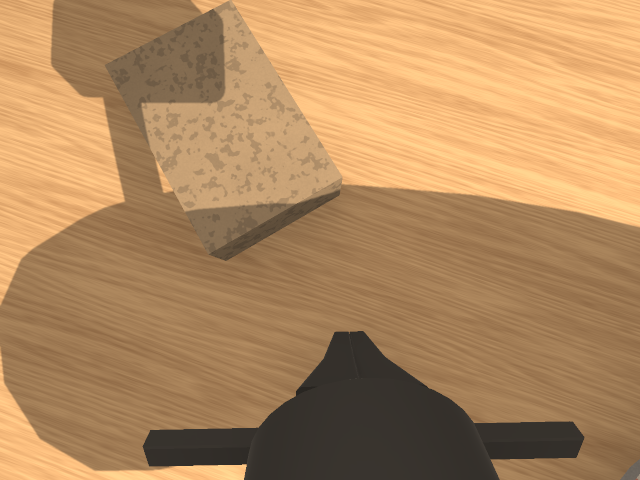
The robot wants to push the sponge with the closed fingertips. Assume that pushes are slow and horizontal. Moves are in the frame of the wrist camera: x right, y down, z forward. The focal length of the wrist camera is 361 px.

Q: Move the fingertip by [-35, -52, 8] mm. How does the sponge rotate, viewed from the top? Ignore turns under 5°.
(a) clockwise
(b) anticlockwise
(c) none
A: c
